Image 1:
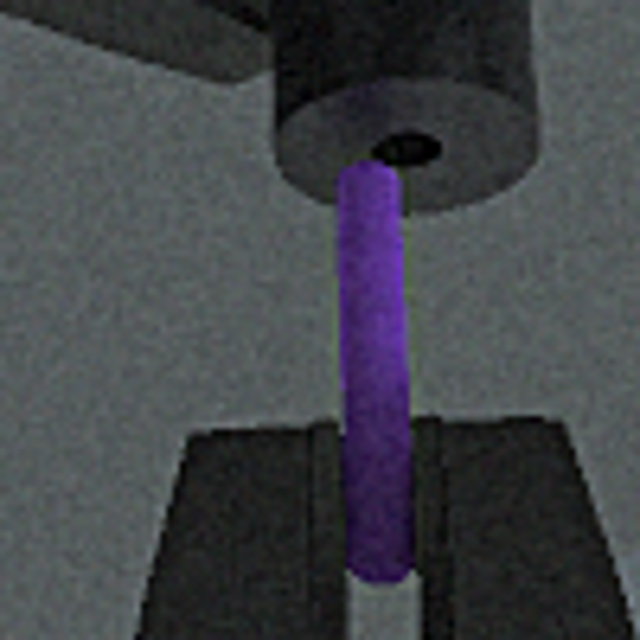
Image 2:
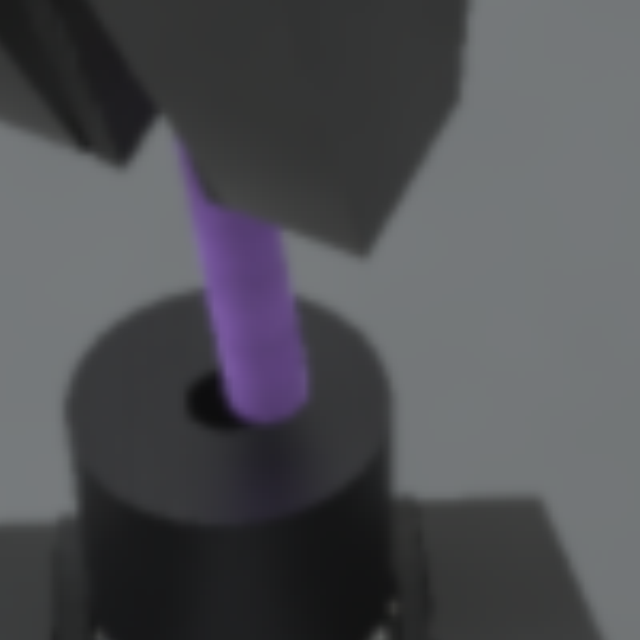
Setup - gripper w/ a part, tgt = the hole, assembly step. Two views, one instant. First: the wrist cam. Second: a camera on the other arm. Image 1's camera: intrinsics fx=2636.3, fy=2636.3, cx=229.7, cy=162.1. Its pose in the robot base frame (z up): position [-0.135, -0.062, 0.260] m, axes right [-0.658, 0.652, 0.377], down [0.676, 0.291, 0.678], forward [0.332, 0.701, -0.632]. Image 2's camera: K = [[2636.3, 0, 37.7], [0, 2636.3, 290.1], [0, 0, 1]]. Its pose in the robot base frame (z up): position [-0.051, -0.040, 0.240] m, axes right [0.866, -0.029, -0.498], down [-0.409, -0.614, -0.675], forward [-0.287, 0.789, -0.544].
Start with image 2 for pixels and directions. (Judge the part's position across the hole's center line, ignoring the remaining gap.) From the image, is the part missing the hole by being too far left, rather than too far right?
No
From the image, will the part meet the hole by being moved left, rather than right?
Yes
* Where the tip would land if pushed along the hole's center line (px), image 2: (271, 418)
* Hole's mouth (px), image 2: (227, 400)
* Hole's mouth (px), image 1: (407, 150)
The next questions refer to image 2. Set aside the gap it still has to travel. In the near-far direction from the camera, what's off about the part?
It's too near the camera.
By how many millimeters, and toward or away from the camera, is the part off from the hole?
1.5 mm toward the camera.
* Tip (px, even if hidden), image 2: (269, 395)
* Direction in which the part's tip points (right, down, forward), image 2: [0.18, 0.62, 0.77]
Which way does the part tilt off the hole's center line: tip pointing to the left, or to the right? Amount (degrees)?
5° right
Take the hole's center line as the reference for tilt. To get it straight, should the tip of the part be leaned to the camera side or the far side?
Lean it 7° to the camera side.
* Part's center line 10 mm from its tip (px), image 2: (247, 278)
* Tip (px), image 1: (366, 175)
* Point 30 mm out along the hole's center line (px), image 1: (429, 577)
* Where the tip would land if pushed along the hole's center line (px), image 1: (365, 152)
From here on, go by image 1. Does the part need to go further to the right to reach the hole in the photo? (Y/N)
Y
